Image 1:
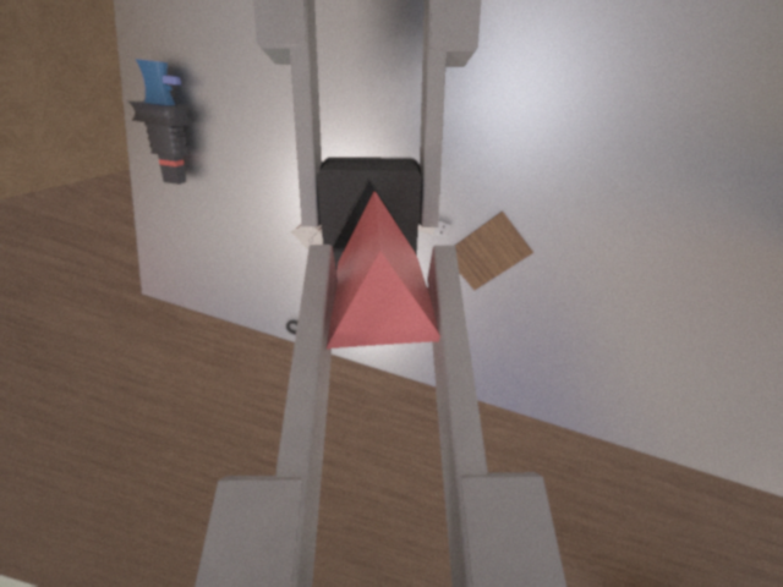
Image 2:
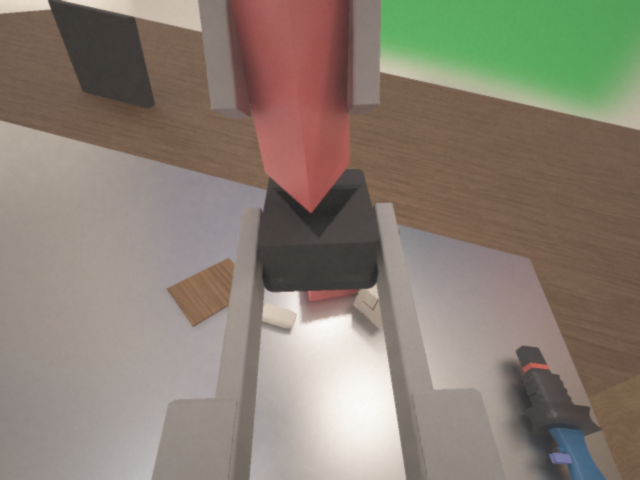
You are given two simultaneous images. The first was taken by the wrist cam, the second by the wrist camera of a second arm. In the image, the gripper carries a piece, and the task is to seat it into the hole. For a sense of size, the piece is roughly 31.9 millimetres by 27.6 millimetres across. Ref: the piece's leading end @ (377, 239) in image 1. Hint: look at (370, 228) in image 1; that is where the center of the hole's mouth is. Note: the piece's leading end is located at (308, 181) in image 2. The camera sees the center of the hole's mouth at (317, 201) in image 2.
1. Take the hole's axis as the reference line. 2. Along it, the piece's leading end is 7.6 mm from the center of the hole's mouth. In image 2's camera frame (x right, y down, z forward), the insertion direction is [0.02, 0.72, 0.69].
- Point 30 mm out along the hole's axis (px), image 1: (367, 258)
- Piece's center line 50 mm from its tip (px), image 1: (383, 309)
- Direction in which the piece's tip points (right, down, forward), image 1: [-0.07, -0.50, 0.86]
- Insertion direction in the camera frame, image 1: [-0.02, -0.49, 0.87]
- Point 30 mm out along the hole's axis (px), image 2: (314, 119)
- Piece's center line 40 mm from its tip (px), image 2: (293, 48)
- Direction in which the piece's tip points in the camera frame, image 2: [0.07, 0.73, 0.68]
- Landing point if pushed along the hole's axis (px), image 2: (309, 199)
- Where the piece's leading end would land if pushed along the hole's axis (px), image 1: (377, 232)

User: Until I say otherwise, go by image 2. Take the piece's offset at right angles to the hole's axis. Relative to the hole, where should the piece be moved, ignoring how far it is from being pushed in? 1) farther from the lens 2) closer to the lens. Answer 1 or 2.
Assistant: 2

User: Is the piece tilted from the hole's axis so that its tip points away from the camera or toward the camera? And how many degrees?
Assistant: Toward, 1°

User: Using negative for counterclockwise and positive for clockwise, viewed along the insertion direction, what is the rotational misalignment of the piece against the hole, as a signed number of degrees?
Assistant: -3°

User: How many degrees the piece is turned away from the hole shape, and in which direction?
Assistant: 3° counterclockwise

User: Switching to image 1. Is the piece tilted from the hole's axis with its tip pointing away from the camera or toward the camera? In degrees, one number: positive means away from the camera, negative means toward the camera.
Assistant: -1
